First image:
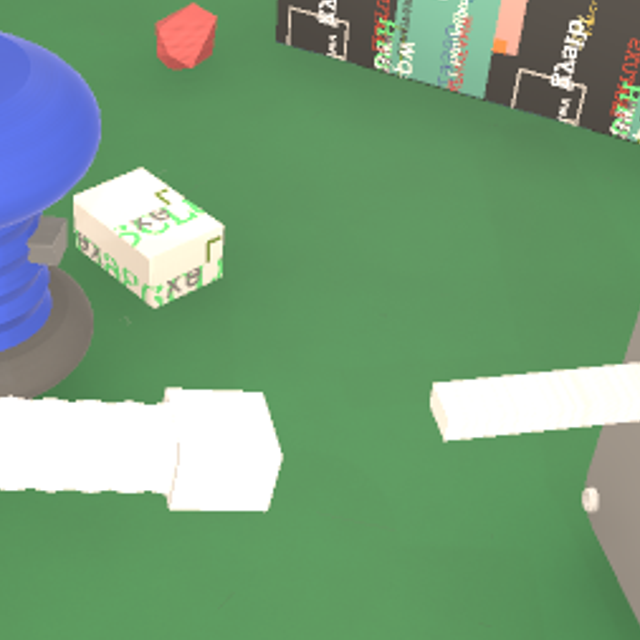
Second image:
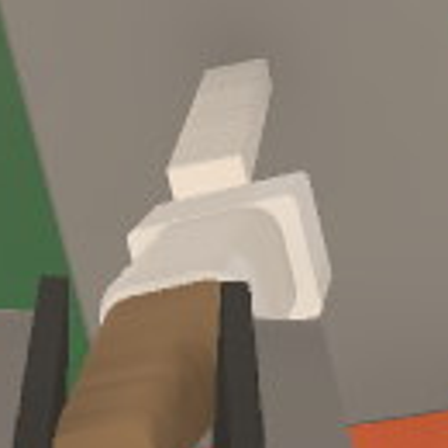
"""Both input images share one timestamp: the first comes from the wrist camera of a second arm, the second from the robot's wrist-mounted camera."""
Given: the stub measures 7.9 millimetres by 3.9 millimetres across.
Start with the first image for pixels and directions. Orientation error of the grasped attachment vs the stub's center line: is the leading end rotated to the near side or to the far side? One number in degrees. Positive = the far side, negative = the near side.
6
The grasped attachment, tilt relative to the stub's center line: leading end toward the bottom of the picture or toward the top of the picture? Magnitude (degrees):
7° down
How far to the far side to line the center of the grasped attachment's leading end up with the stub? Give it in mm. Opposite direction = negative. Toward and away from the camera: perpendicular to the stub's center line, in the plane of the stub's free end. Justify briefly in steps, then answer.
The first image: leading end at x=265, y=451, stub at x=438, y=411
The second image: leading end at x=243, y=242, stub at x=207, y=180
Let g be the gap along the axis, d the offset away from the first image's camera, and s the offset downward in the first image
s ≈ 3.0 mm
In the first image it looks 23.4 mm out along the axis: 0.96 g + 0.3 d = 23.4
In the second image it looks 4.3 mm out along the axis: 0.32 g + 0.9 d + 0.3 s = 4.3
Solving: g = 26.1 mm, d = -5.5 mm
Answer: 5.5
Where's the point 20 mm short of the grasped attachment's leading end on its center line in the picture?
x=119, y=447
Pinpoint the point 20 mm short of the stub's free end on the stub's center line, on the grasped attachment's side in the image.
x=300, y=426
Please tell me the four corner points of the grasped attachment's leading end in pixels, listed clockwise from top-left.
x=263, y=390, x=283, y=456, x=267, y=514, x=248, y=447
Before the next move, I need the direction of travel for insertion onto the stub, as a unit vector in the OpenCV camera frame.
[0.99, -0.12, 0.09]
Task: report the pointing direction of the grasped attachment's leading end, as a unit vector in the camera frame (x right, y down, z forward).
[0.98, 0.00, 0.22]
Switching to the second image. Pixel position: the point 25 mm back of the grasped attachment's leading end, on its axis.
x=204, y=304
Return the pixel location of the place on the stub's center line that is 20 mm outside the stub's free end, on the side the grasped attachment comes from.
x=187, y=247
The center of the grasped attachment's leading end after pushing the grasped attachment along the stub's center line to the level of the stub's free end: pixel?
x=261, y=155
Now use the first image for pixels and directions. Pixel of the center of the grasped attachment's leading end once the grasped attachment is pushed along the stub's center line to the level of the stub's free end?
x=452, y=432
